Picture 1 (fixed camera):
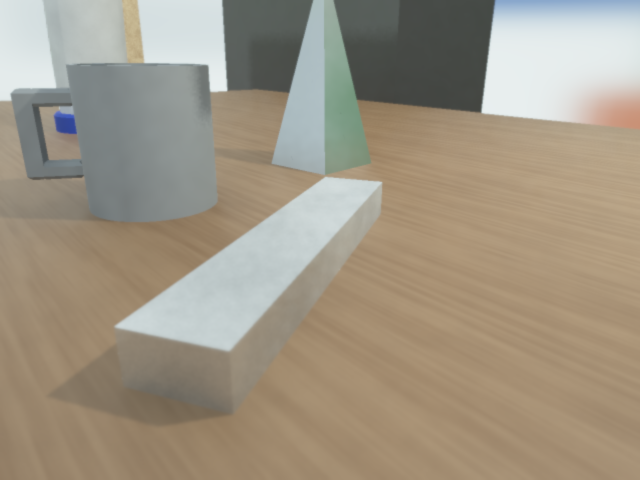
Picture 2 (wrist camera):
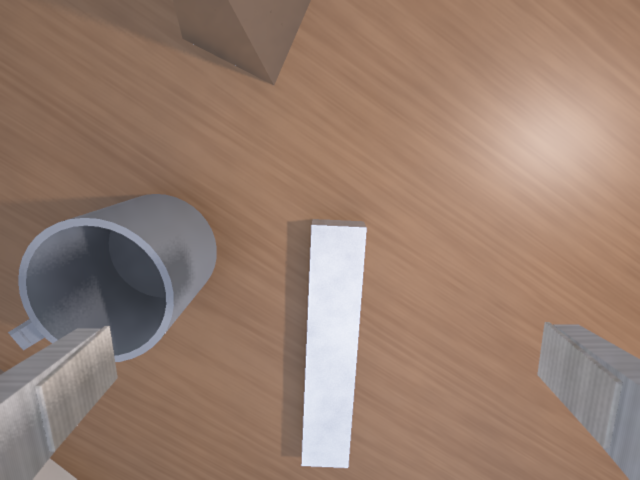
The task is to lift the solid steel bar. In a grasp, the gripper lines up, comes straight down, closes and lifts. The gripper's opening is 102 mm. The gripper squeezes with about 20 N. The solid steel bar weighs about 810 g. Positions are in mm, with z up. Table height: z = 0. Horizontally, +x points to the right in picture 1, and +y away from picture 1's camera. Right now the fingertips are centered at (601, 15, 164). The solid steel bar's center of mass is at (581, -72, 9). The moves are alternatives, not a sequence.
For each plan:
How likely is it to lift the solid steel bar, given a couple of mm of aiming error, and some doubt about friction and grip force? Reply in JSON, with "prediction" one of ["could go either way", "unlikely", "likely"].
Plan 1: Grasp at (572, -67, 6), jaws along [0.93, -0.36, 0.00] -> {"prediction": "likely"}
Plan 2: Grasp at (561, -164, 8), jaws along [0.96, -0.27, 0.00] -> {"prediction": "unlikely"}
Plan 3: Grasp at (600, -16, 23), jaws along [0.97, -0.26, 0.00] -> {"prediction": "unlikely"}
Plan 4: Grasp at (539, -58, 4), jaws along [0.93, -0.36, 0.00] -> {"prediction": "unlikely"}
